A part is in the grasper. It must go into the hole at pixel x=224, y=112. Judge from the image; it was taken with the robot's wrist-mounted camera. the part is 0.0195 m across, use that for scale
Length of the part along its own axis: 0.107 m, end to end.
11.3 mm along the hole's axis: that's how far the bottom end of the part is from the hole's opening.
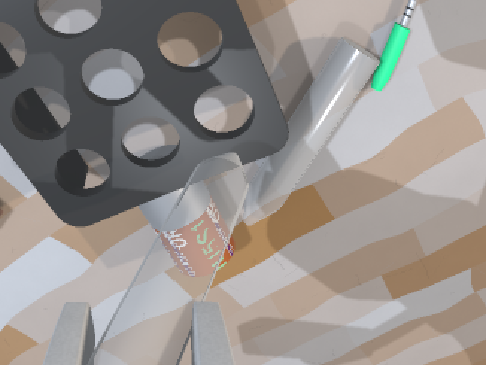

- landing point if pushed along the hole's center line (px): (229, 143)

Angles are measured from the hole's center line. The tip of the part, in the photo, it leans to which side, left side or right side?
right

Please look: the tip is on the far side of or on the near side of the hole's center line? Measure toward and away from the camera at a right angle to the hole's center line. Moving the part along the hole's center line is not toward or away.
far side

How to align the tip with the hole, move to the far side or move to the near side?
near side
